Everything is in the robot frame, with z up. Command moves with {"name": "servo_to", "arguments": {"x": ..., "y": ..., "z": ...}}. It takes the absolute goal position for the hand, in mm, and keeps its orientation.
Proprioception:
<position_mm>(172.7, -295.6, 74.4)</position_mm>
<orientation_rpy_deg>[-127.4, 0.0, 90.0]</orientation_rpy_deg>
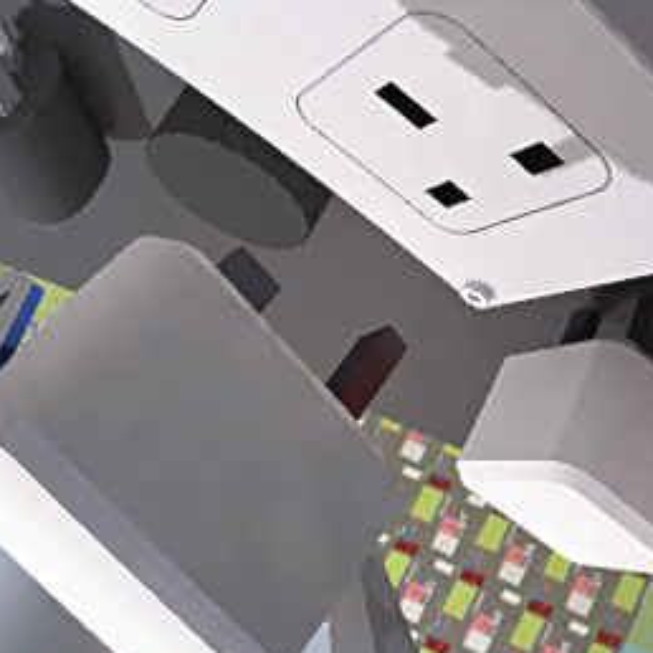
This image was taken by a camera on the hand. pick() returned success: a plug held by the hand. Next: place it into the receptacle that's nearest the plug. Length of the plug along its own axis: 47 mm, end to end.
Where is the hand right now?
(172.7, -295.6, 74.4)

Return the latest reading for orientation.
[-127.4, 0.0, 90.0]
